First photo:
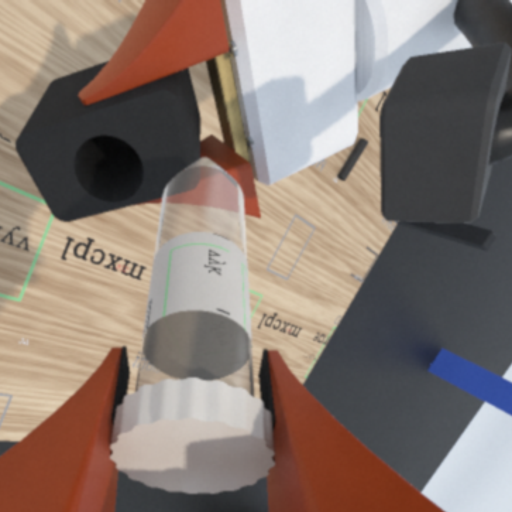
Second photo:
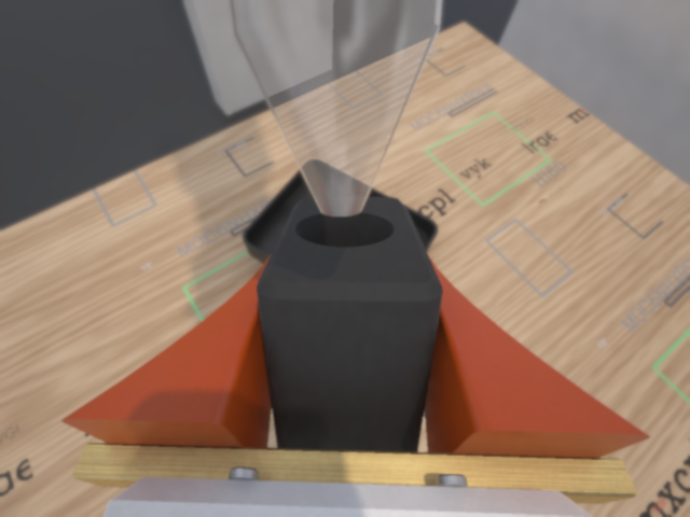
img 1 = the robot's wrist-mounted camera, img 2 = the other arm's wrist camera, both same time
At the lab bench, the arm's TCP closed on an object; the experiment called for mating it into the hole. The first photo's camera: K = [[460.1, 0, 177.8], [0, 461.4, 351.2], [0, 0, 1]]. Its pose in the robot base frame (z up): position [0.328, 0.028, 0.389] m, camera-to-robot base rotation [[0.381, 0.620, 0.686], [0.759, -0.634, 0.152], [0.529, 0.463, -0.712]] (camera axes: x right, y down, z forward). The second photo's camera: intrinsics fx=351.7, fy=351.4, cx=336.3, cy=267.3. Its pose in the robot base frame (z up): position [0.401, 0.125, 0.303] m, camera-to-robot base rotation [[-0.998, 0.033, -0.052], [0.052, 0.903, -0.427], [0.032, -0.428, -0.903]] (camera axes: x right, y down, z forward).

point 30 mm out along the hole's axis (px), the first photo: (96, 216)

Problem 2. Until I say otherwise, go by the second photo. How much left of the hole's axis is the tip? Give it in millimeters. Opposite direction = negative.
1
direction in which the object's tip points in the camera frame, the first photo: [0.06, -0.77, 0.63]
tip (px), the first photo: (204, 166)
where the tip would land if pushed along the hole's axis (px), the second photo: (341, 303)
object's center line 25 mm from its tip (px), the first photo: (202, 211)

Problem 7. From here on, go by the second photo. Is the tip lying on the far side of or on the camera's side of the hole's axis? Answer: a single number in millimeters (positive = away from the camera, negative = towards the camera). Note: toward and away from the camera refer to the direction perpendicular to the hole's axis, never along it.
-36

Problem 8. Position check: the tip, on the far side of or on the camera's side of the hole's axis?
camera's side

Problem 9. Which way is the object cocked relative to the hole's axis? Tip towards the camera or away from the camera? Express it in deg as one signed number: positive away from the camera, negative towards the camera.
-2

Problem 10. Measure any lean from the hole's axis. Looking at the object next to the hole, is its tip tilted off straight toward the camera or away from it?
Its tip is tilted off toward the camera.
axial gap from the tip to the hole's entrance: 16 mm
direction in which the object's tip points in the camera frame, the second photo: [0.03, 0.90, 0.43]
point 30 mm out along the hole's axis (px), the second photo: (345, 99)
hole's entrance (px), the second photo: (344, 227)
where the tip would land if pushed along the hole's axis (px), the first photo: (204, 143)

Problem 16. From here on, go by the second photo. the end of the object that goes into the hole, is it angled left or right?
right

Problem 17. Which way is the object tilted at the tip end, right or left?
Right
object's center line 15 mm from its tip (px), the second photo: (338, 98)
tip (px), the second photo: (341, 210)
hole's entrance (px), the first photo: (109, 170)
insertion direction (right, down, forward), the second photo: [0.01, 0.89, 0.46]
